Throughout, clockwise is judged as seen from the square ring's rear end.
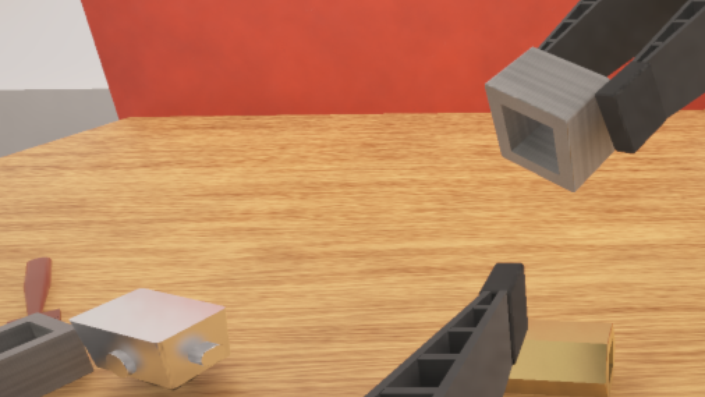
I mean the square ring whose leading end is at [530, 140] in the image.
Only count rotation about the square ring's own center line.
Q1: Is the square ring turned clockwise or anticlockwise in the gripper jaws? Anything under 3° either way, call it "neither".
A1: anticlockwise
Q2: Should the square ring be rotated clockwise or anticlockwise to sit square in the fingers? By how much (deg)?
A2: 20° clockwise
